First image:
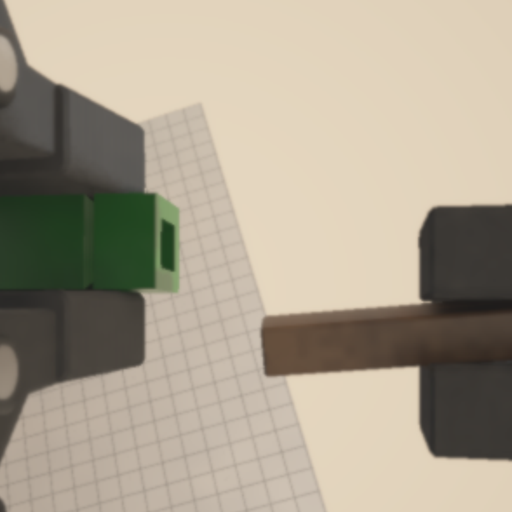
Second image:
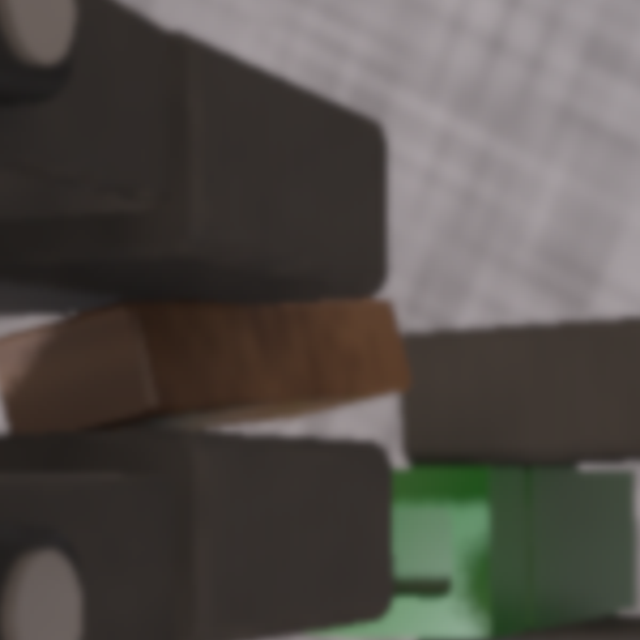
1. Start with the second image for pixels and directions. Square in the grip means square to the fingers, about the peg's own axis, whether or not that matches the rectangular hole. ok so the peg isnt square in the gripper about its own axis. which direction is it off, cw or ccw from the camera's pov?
ccw
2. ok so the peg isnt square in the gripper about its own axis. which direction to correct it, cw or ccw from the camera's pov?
cw
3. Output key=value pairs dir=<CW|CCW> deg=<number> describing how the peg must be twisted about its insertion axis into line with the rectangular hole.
dir=CW deg=10.9
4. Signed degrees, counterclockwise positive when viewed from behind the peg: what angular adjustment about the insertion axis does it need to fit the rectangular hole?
-10.9
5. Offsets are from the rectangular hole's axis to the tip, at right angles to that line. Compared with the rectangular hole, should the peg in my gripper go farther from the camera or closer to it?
It should go farther from the camera.
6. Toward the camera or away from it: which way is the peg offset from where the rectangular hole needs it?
Toward
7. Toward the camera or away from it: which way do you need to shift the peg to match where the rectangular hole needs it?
Away
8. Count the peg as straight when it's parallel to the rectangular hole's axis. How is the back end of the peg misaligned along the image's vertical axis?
Tilted down
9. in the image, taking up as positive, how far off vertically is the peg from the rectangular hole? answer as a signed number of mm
+12.6 mm
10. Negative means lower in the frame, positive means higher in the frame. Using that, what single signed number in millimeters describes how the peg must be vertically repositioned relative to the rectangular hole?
-12.6 mm
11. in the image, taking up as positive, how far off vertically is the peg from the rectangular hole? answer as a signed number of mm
+12.6 mm
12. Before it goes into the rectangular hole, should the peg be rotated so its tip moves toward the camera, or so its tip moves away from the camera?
It should be rotated so its tip moves away from the camera.
